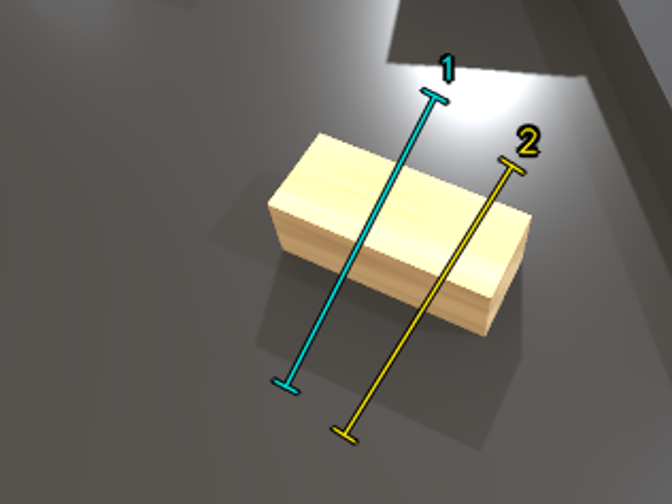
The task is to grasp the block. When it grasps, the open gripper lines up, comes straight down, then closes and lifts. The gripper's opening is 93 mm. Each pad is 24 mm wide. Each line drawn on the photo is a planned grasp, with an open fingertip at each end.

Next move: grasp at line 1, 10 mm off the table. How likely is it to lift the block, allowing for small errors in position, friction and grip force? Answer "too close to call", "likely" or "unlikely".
likely
